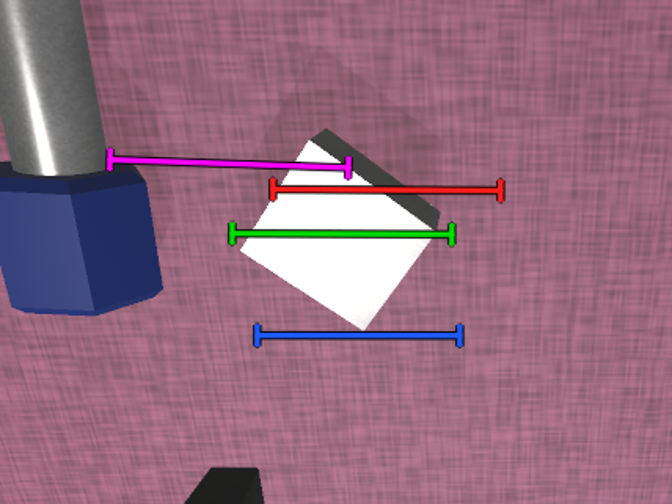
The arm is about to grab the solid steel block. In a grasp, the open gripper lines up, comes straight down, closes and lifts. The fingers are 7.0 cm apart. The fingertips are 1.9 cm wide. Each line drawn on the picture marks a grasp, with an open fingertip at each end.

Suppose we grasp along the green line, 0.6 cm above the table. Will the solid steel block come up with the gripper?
Yes
